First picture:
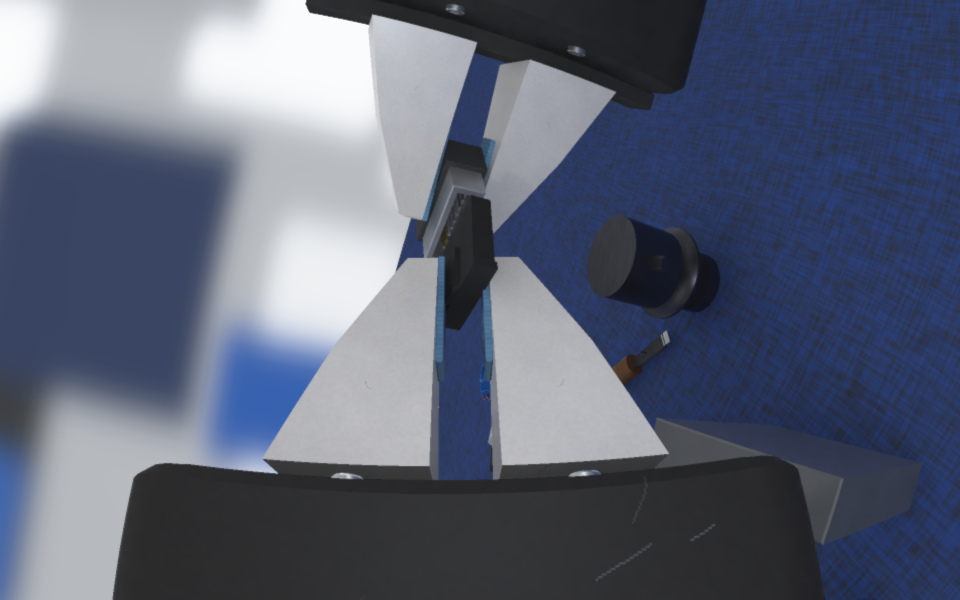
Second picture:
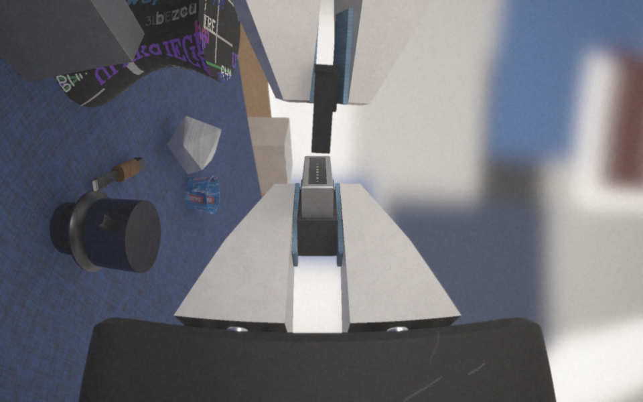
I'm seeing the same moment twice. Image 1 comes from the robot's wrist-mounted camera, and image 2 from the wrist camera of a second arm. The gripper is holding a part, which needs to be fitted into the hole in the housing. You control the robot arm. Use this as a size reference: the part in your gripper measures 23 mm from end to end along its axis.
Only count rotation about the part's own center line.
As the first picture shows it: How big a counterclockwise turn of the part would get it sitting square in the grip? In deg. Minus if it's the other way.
20
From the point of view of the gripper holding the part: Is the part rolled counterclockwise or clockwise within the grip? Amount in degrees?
20° clockwise
